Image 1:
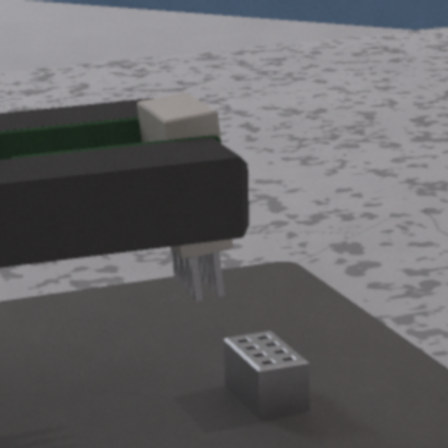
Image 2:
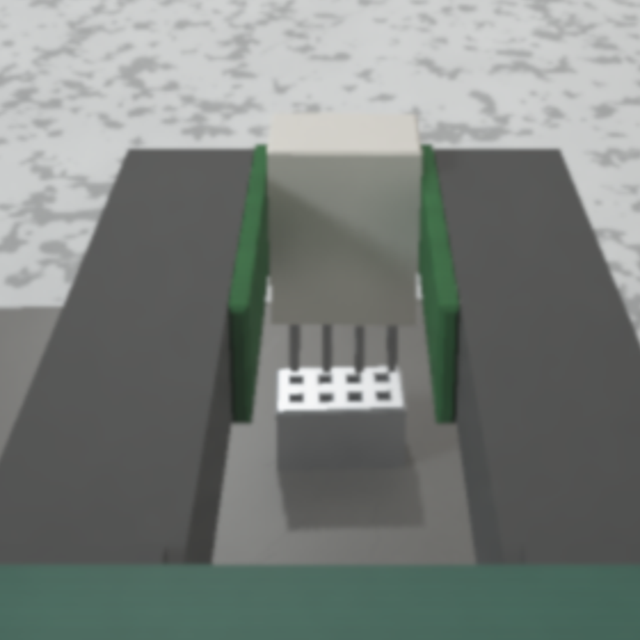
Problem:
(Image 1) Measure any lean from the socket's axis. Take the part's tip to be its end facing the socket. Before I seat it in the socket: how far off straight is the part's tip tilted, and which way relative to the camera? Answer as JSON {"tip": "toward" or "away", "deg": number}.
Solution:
{"tip": "away", "deg": 2}

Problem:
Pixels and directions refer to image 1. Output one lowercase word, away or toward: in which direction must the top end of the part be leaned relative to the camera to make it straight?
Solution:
away

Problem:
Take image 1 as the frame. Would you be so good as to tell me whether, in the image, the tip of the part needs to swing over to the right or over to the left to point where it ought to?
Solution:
It needs to swing 5° over to the left.

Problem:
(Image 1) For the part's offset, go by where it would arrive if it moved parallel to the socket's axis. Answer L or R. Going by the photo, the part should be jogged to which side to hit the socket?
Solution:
R

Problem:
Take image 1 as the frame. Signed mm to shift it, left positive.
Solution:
-10.1 mm

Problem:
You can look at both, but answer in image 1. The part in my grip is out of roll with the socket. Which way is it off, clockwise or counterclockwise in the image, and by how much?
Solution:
Clockwise, by 2°.

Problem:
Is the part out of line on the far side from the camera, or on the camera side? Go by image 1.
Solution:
On the camera side, 3.7 mm.

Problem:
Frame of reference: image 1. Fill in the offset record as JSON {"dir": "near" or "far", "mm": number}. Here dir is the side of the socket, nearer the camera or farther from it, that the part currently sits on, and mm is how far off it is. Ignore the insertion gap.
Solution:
{"dir": "near", "mm": 3.7}

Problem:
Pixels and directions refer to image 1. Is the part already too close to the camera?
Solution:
Yes
